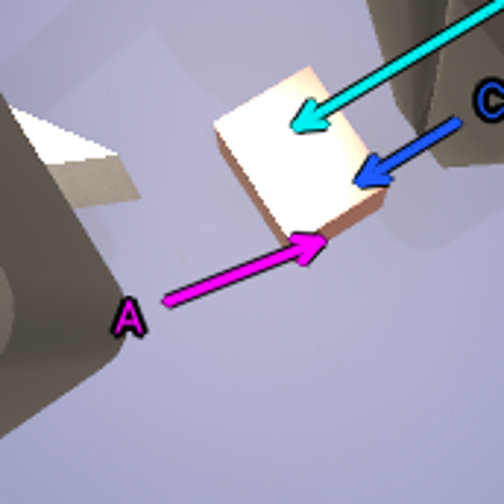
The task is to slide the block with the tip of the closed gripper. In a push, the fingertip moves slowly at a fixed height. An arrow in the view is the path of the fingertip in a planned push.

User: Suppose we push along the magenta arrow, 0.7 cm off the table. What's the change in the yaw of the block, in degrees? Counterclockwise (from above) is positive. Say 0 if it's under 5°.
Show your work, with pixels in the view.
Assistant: The push goes from (168, 301) to (320, 241).
In the view, it goes mostly right.
The center of mass is at (300, 167).
The push's line passes below the center of mass.
Pushing right, below the center of mass, turns it counterclockwise.
Answer: 21
